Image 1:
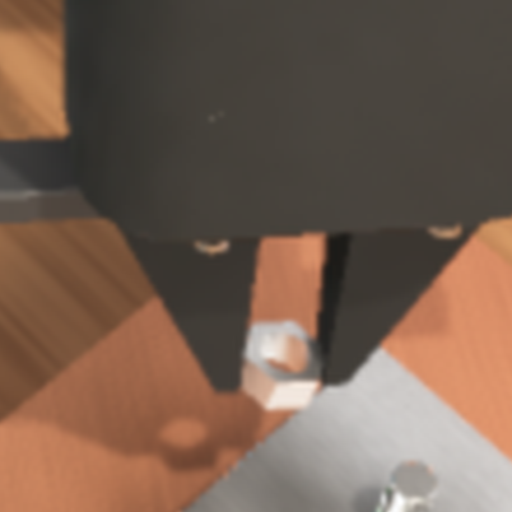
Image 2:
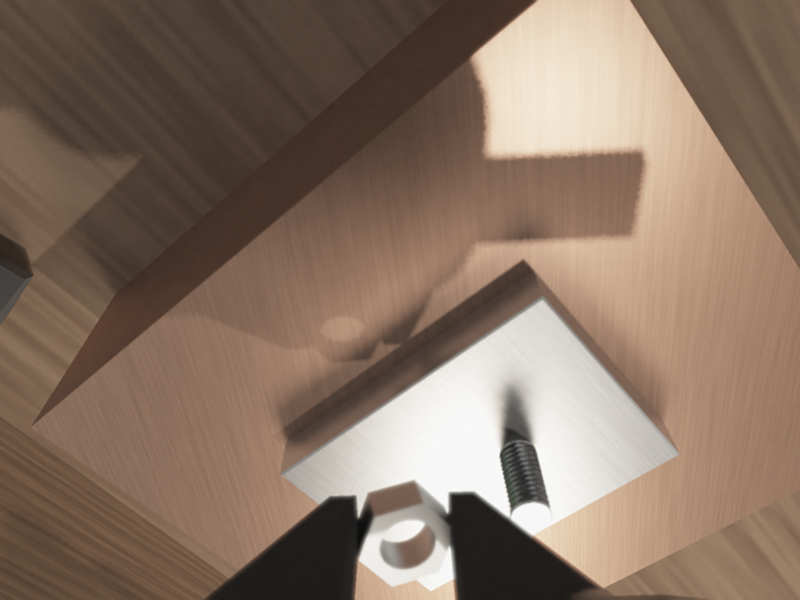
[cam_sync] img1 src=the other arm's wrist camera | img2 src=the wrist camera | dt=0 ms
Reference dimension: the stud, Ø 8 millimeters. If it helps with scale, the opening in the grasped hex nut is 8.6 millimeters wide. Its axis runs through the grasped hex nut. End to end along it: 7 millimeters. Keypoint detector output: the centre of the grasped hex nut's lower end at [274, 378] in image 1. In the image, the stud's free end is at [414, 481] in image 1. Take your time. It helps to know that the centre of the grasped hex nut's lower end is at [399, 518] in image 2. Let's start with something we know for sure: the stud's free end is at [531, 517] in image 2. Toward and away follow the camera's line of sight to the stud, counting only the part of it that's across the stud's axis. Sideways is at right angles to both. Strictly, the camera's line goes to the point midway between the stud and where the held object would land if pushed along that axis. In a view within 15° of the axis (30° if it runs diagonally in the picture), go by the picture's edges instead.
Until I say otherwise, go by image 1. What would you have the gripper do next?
Swing the grasped hex nut's rear end 4.5° left and 15.3° to the near side, pivoting on its leading end. Shift the grasped hex nut 27.6 mm right and 2.5 mm to the near side. Then push it straight on.
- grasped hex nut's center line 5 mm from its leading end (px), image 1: [282, 359]
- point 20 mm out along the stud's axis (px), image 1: [438, 429]
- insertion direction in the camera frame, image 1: [-0.01, 0.53, 0.85]
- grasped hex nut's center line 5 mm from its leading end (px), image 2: [405, 538]
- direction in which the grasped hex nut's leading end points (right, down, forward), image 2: [-0.19, -0.33, 0.92]
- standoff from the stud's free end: 12.5 mm
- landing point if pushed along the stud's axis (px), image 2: [398, 462]
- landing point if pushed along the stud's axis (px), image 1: [264, 412]
